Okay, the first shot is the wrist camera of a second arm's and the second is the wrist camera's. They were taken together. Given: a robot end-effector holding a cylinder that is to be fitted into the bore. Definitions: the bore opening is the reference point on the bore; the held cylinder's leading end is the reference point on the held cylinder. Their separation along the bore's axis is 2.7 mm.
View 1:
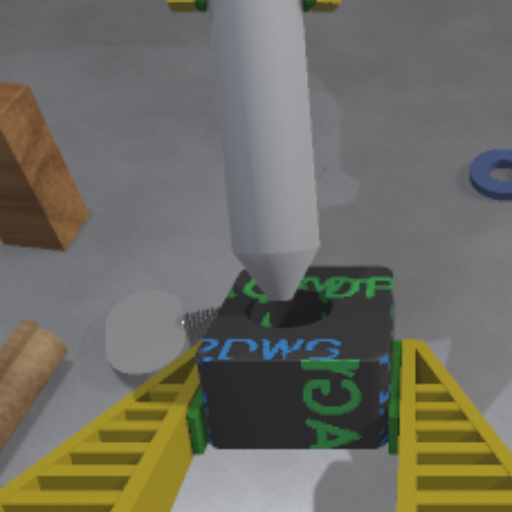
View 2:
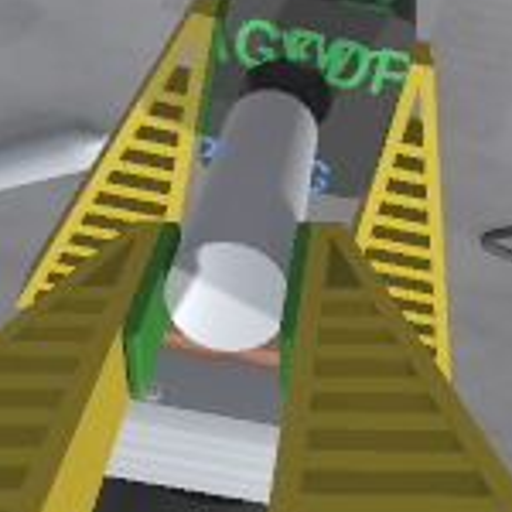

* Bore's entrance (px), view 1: [289, 307]
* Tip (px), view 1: [280, 299]
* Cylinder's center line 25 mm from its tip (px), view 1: [268, 161]
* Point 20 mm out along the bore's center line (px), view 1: [280, 206]
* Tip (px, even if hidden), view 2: [276, 113]
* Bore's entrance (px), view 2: [285, 97]
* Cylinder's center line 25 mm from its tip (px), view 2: [260, 171]
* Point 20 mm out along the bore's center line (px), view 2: [274, 167]
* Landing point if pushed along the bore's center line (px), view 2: [277, 104]
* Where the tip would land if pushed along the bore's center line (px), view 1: [281, 312]

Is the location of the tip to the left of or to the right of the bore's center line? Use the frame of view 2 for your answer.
Left

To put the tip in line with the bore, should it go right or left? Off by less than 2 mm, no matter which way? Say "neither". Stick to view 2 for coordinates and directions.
neither

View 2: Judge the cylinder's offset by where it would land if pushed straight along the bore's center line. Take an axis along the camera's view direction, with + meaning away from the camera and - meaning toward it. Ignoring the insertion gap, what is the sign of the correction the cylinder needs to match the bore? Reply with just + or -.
-

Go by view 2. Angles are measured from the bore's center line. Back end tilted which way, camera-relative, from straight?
Toward the camera.

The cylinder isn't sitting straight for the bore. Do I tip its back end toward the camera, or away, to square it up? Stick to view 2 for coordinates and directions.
Away
